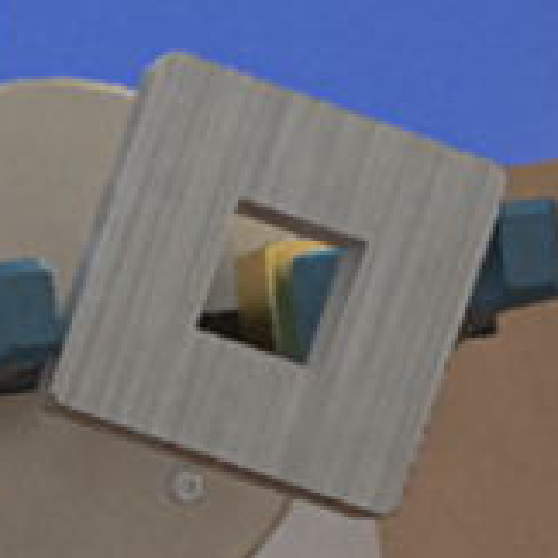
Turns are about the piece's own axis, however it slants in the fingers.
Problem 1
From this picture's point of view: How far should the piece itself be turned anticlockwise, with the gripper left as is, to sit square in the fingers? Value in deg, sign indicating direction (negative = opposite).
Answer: 26
